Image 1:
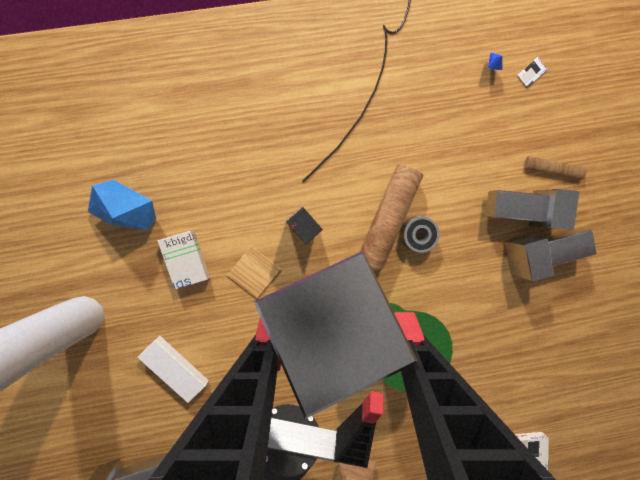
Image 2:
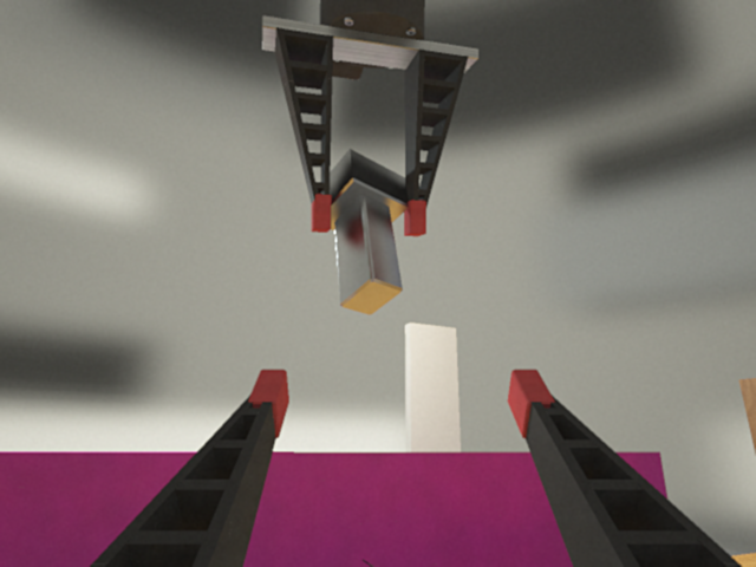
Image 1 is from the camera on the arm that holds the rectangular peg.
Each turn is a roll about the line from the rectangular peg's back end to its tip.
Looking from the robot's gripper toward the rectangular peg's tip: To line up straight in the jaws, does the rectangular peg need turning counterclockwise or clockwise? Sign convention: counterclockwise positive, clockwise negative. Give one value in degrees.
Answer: -25
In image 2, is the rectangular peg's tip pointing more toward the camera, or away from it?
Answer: toward
